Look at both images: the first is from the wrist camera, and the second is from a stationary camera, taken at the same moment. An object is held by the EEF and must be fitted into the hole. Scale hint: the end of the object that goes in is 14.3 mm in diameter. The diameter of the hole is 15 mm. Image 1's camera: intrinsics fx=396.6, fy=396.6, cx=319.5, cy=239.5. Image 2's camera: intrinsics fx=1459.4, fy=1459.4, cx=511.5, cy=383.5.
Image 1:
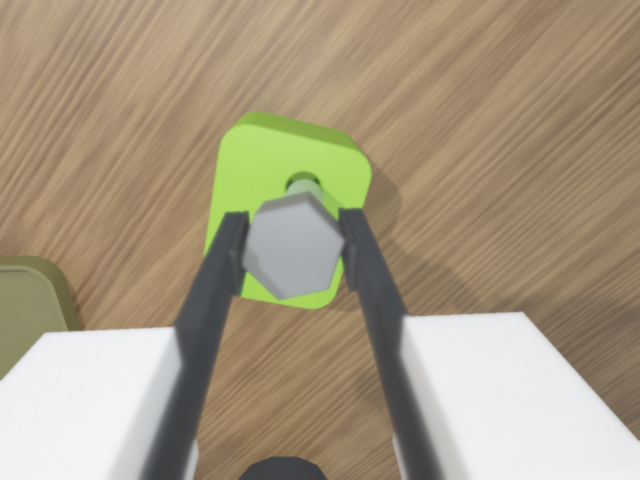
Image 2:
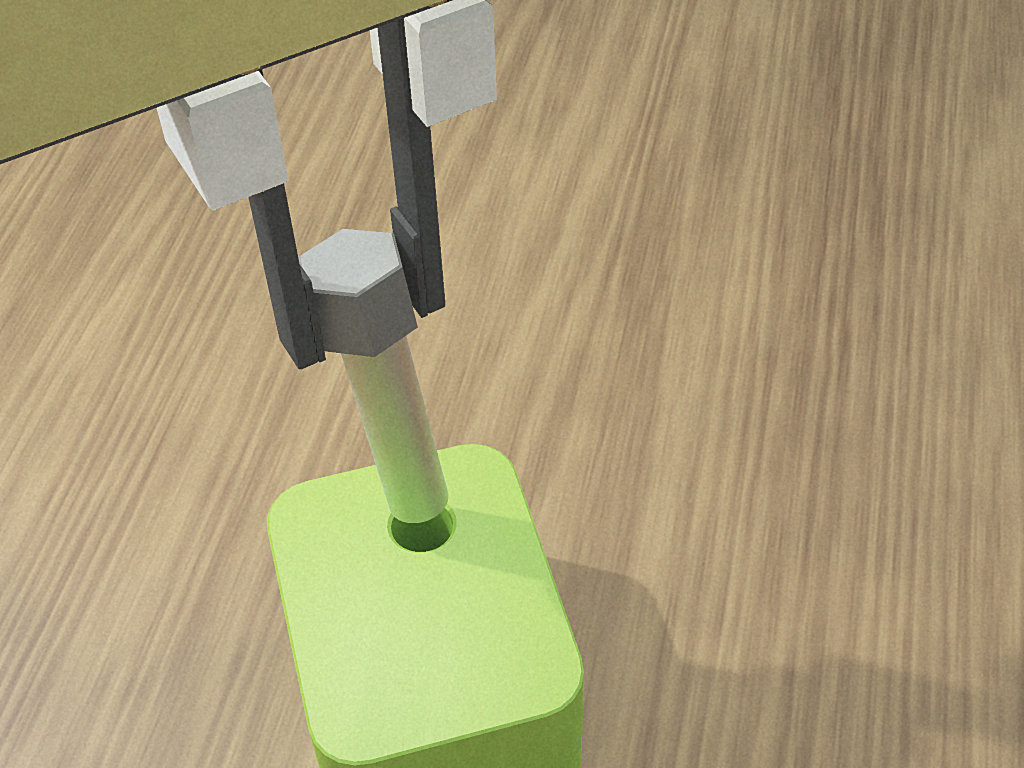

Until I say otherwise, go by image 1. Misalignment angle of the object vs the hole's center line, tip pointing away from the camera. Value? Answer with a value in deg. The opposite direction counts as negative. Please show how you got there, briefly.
If it were straight, the object would be seen about 18° from end-on
It's seen about 9° from end-on
Its tail end leans 18 - 9 = 9° toward the camera, so its tip points away from the camera
Answer: 9
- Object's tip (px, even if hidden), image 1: (304, 197)
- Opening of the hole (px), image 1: (304, 190)
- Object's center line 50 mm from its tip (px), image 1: (297, 227)
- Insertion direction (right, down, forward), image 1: [-0.06, -0.41, 0.91]
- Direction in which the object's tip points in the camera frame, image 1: [0.00, -0.27, 0.96]
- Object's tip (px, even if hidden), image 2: (419, 503)
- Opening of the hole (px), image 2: (421, 524)
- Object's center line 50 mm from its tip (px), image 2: (374, 347)
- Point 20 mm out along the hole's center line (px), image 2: (415, 474)
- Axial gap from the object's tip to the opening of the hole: 8.7 mm
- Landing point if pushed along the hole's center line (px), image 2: (422, 524)
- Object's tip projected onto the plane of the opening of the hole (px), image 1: (304, 190)

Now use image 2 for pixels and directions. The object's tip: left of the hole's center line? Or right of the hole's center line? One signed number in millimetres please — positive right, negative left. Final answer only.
0.1
